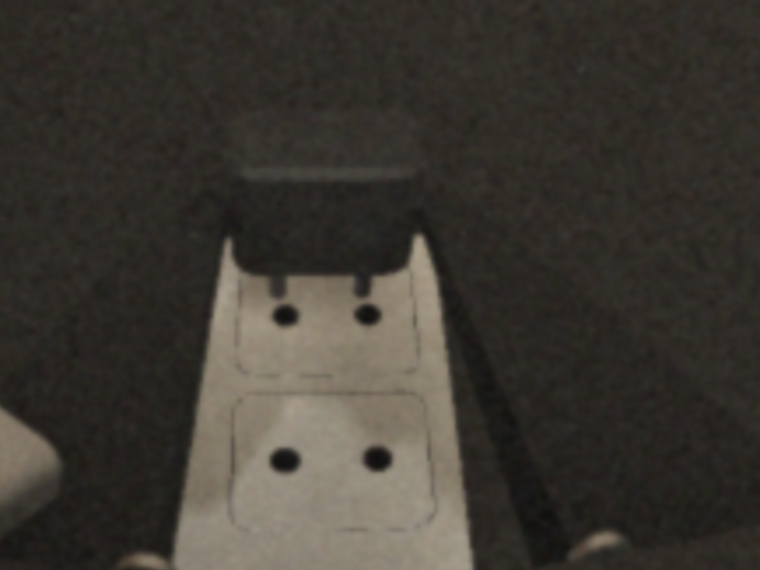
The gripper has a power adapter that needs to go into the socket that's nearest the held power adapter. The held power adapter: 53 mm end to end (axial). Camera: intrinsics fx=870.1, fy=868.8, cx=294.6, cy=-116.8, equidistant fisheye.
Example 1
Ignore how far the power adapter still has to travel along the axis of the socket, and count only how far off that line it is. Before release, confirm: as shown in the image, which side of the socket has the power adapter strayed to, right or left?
Left
